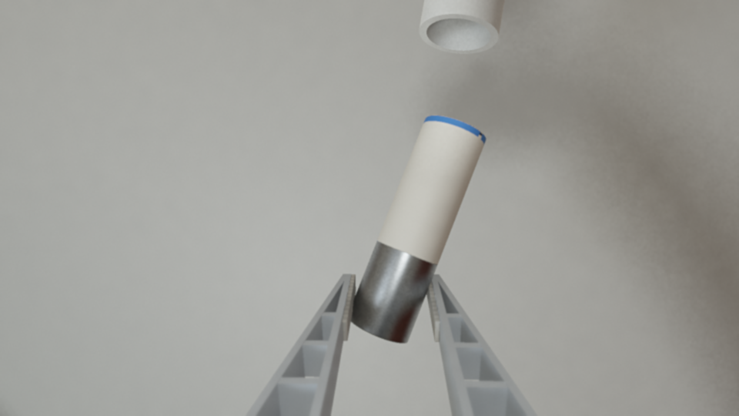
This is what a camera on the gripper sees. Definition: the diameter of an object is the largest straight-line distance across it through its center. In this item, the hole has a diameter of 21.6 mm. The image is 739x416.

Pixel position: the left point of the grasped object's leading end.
(425, 118)
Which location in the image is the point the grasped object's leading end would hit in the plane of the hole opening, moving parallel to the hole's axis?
(471, 34)
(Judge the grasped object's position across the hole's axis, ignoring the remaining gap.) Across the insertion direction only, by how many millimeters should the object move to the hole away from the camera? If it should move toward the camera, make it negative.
+2 mm
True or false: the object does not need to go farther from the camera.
False
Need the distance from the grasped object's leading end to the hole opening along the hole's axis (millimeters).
32
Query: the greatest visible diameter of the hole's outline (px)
64
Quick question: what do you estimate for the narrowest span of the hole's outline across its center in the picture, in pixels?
32
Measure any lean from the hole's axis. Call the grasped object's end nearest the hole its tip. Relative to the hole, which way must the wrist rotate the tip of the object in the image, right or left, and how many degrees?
Left, 11.4 degrees
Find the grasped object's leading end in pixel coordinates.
(455, 128)
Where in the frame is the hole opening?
(457, 35)
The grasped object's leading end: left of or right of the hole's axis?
right
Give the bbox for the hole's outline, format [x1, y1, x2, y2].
[426, 18, 490, 50]
